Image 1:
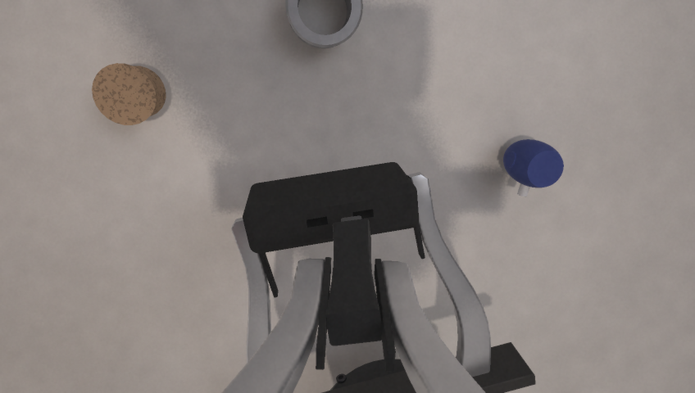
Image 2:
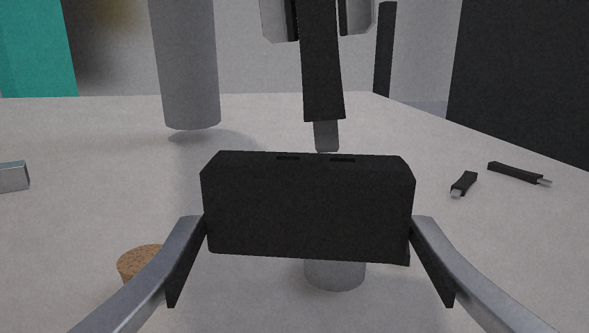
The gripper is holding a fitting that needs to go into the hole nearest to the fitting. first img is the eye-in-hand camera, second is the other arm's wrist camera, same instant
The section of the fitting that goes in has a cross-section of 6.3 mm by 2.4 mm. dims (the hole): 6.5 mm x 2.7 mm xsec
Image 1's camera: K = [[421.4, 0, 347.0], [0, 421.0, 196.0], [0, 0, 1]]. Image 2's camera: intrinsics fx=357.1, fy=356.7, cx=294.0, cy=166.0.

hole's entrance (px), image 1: x=363, y=214
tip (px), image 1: x=351, y=219
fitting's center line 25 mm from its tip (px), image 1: x=352, y=259
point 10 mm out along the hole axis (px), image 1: x=368, y=228
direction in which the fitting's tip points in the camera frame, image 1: [0.00, -0.35, 0.94]
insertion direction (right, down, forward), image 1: [-0.11, -0.36, 0.92]
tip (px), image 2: x=327, y=151
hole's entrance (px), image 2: x=342, y=159
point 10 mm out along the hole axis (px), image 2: x=344, y=123
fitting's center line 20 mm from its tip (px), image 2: x=321, y=74
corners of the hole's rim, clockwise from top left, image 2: x=330, y=157, x=354, y=158, x=354, y=162, x=330, y=161
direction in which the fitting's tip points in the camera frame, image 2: [0.11, 0.93, 0.34]
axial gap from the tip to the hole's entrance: 2.3 mm
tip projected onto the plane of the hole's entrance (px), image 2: x=327, y=159
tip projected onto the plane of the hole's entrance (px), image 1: x=350, y=216
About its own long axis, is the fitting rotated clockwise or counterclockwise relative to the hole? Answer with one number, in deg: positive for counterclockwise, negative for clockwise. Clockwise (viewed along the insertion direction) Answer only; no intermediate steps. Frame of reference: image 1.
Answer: 0.5
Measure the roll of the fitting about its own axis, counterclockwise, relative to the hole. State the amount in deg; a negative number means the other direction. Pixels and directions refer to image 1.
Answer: 0.5
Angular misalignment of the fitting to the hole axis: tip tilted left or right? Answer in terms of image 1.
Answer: right
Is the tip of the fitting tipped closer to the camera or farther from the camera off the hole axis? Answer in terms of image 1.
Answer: farther
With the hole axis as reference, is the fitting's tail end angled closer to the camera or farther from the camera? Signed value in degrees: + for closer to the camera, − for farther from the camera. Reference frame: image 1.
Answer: 3.1
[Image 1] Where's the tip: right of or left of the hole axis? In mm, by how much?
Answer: 3.9 mm left
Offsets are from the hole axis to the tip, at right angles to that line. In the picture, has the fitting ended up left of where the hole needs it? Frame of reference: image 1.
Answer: Yes
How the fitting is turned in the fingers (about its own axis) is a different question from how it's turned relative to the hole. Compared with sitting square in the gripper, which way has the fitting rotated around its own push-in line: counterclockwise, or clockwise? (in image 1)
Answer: It has rotated counterclockwise, by 9.8 degrees.
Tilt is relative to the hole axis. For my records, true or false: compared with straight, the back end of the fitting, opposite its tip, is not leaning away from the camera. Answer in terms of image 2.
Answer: False
